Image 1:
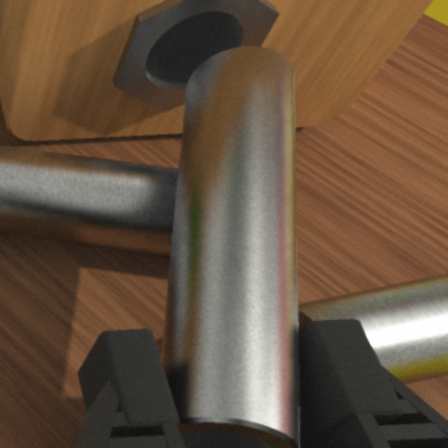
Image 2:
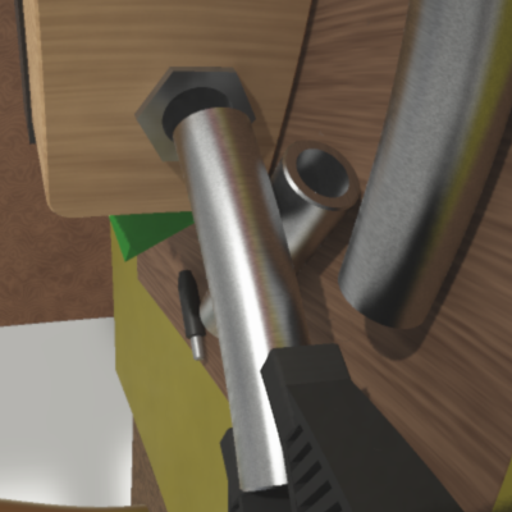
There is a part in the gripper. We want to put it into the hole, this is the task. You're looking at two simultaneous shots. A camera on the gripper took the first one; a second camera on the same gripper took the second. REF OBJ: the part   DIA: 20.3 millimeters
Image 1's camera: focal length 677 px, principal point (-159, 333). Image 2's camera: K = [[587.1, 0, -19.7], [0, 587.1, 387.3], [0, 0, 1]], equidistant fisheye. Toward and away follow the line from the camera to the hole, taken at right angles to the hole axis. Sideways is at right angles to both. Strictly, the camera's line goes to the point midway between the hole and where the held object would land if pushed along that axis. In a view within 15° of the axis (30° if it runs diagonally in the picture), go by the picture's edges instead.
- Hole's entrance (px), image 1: (193, 52)
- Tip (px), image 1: (238, 86)
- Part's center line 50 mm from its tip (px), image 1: (230, 270)
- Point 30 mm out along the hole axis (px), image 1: (236, 147)
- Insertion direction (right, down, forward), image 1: [-0.03, -0.86, 0.50]
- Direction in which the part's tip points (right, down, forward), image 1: [0.30, -0.84, 0.46]
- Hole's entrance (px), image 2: (198, 118)
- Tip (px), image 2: (212, 131)
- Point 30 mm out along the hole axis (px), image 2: (233, 189)
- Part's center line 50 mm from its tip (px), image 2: (260, 322)
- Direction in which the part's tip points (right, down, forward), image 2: [-0.09, -0.98, 0.19]
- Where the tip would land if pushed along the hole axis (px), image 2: (196, 102)
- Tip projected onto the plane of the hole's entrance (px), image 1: (218, 46)
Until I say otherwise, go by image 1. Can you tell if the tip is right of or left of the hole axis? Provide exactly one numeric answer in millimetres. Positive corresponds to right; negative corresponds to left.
4.9
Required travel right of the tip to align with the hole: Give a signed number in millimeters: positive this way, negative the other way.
-4.9
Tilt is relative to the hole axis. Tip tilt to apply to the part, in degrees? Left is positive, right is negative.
+15°
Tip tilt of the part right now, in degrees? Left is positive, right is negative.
-15°
